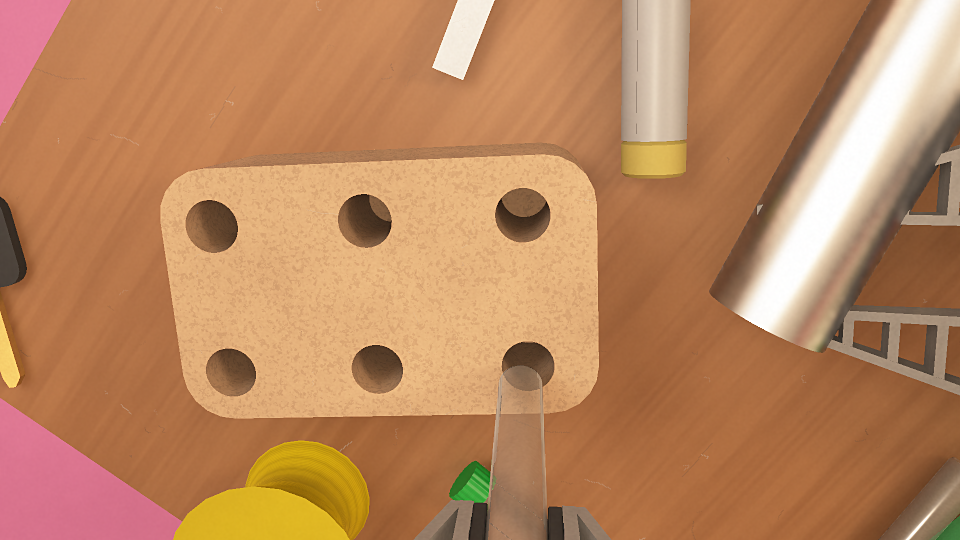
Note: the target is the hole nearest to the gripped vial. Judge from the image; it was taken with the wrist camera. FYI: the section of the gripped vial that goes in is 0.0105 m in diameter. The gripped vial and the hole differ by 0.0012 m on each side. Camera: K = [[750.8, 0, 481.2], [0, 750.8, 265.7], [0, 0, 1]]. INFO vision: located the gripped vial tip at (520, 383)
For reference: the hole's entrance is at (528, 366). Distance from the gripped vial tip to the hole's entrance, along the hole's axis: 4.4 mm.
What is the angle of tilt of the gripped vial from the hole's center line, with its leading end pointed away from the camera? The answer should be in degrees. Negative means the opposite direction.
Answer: -3.6

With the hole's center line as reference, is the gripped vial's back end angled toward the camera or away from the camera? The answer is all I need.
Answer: Away

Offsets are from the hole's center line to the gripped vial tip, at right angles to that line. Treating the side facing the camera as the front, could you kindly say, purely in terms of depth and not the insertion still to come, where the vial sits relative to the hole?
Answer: Behind it

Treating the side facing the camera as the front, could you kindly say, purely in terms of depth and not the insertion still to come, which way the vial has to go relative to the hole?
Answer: Toward the front

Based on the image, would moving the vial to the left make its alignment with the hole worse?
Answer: Yes
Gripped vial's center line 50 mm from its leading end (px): (517, 510)
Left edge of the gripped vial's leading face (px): (500, 383)
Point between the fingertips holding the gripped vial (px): (517, 514)
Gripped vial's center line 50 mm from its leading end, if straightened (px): (516, 494)
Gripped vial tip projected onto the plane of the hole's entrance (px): (520, 376)
